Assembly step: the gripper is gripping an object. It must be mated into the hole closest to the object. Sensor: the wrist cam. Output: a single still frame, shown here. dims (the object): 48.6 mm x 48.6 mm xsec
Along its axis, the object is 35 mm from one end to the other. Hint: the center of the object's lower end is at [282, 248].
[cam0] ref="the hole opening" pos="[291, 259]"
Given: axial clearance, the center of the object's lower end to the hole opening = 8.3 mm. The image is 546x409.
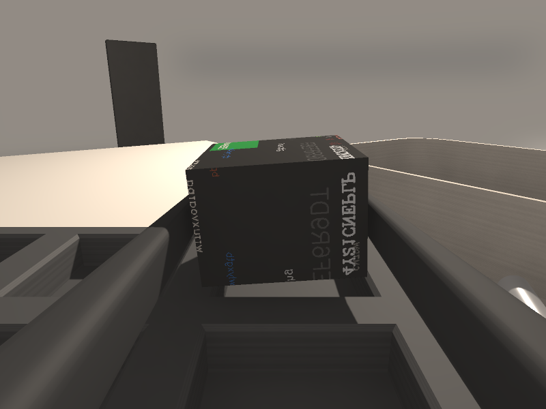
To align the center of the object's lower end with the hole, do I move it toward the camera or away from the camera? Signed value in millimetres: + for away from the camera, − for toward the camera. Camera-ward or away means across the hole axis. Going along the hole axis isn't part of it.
8.3
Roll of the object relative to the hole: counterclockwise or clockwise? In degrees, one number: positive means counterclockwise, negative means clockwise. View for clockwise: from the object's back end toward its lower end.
0
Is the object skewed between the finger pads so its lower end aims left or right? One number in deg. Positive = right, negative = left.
4
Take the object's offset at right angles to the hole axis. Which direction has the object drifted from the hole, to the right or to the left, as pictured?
It has drifted to the left.
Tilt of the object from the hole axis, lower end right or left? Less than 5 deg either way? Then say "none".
none
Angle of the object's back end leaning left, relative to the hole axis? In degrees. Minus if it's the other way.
4
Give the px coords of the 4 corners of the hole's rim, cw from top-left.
[231, 235], [345, 235], [375, 294], [214, 294]
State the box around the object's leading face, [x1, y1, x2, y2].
[201, 220, 367, 287]
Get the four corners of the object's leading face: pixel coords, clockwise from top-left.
[222, 228], [338, 220], [367, 277], [201, 287]
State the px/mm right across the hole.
2.6
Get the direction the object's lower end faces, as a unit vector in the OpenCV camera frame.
[0.07, 0.95, 0.30]
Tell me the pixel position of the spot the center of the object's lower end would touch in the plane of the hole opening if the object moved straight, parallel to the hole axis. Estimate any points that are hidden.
[281, 269]
